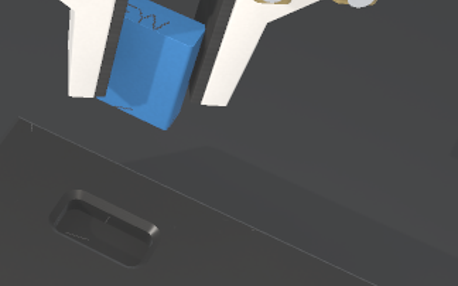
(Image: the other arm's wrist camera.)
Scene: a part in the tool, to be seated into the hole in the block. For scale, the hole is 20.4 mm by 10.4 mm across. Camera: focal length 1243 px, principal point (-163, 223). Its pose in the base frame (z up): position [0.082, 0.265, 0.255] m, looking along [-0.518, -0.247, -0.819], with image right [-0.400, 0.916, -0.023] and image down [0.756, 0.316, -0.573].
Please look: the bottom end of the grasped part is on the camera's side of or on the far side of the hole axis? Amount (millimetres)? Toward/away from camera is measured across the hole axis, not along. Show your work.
Leading end at (137, 103), hole at (104, 228)
Gap along the axis ≈ 21.0 mm
Pushed straight in, it lands at (121, 164)
Its miss has a component of 65.7 px away from the camera
Scale that way ≈ 3.59 px/mm
Offset = 65.7 / 3.59 = 18.3 mm
=> 18.3 mm to the far side

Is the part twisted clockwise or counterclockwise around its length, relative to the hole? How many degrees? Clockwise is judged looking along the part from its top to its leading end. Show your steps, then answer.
Across its leading end, its midline runs from (101, 87) to (173, 121)
Matched to the hole, that would run from (101, 87) to (174, 120)
So it's rolled about 1° clockwise
=> 1° clockwise

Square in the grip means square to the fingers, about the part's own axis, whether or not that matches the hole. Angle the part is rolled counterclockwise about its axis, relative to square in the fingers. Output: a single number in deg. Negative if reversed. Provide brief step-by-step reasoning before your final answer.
Across its leading end, its midline runs from (101, 87) to (173, 121)
Square in the fingers, that would run from (97, 101) to (177, 106)
So it's rolled about 29° clockwise
=> -29

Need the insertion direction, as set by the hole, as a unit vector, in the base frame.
[0.00, 0.00, -1.00]

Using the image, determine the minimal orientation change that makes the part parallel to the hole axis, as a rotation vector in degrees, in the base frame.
[0, 0, 0]

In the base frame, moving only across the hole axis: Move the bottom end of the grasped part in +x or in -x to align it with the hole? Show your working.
Move right ≈ 0.0 mm, along [-0.08, 1.00, 0.00]
Move away from the camera ≈ -18.3 mm, along [-1.00, -0.08, 0.00]
x: 0.0 × -0.08 + -18.3 × -1.0 = 18.3 mm
=> +x

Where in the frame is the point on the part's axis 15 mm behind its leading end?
(150, 55)

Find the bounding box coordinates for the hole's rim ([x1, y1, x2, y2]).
[51, 191, 157, 266]

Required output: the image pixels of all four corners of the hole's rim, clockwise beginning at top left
(73, 191), (157, 232), (136, 266), (51, 223)

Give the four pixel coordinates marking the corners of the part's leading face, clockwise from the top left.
(109, 77), (181, 110), (166, 131), (94, 97)

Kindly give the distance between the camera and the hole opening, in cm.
27.7 cm

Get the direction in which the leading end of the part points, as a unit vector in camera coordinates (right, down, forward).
[0.02, 0.57, 0.82]

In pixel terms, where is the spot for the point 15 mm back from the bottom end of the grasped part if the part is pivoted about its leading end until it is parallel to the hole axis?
(150, 55)

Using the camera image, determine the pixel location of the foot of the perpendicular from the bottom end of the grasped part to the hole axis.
(120, 169)

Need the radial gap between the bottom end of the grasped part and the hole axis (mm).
18.3
